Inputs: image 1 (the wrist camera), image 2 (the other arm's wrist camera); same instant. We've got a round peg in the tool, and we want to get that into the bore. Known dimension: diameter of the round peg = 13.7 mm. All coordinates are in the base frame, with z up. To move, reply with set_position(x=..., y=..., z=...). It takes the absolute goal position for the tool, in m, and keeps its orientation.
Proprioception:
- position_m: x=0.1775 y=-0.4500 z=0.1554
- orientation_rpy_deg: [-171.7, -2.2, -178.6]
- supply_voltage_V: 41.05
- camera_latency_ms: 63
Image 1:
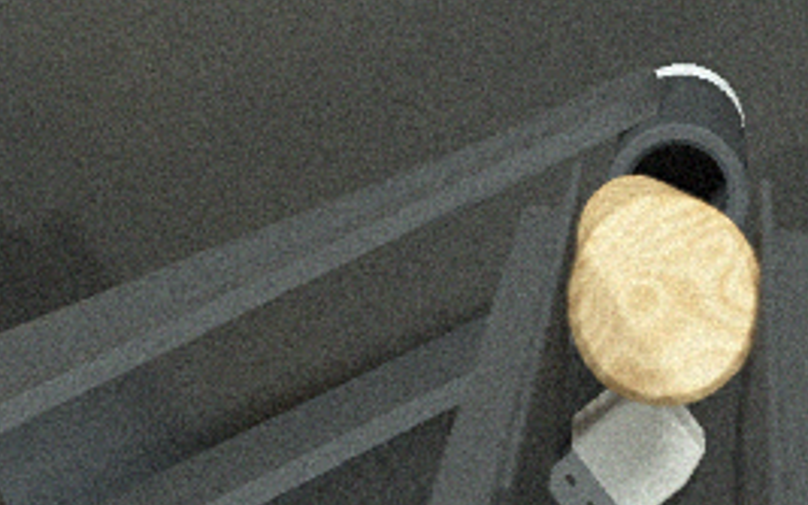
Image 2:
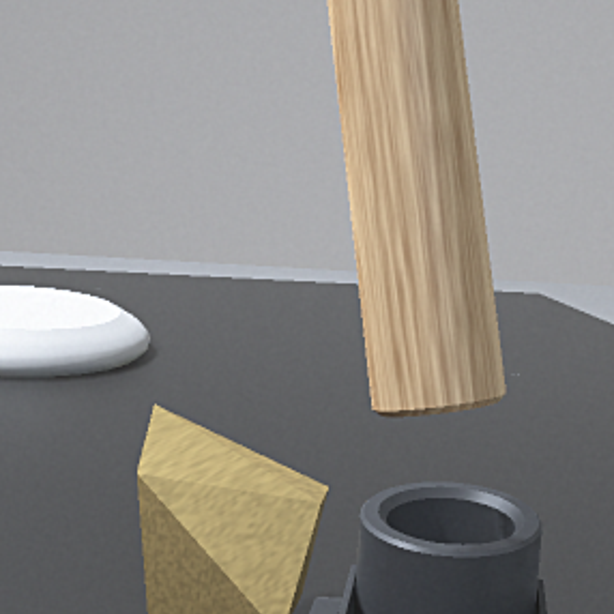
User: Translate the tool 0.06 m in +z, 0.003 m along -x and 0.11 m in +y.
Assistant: set_position(x=0.1745, y=-0.3400, z=0.2154)
